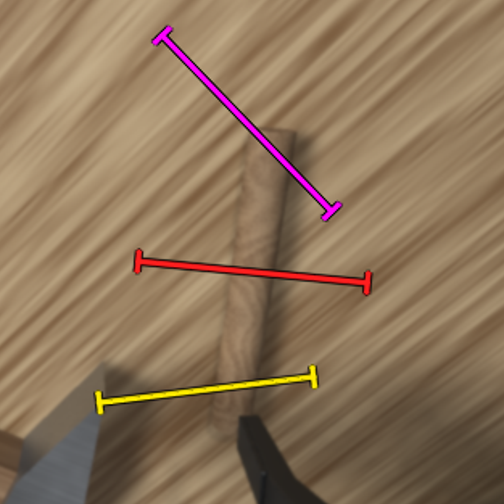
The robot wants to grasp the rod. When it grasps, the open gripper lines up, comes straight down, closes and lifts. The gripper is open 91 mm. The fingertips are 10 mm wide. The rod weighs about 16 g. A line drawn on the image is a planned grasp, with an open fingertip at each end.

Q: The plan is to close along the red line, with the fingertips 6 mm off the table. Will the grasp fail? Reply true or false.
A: false
